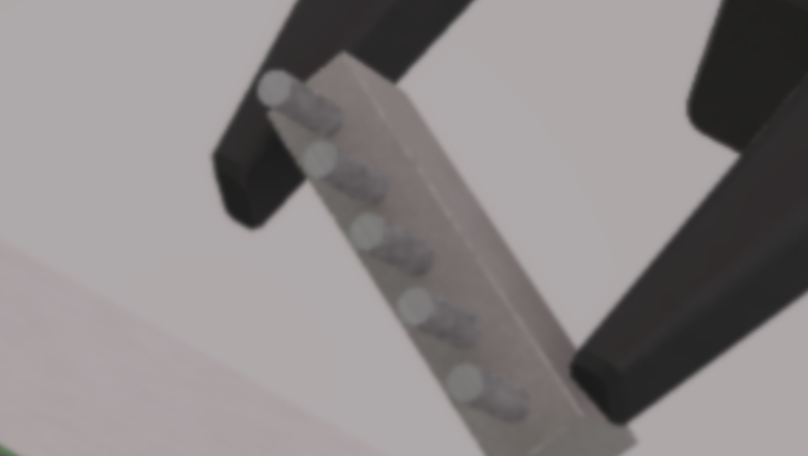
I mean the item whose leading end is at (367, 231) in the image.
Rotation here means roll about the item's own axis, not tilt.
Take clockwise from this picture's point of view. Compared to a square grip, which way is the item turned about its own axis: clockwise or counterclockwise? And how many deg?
Clockwise, 26°

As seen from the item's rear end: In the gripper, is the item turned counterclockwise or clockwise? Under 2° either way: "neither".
Counterclockwise

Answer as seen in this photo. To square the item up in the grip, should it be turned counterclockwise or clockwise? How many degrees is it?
Counterclockwise, 26°
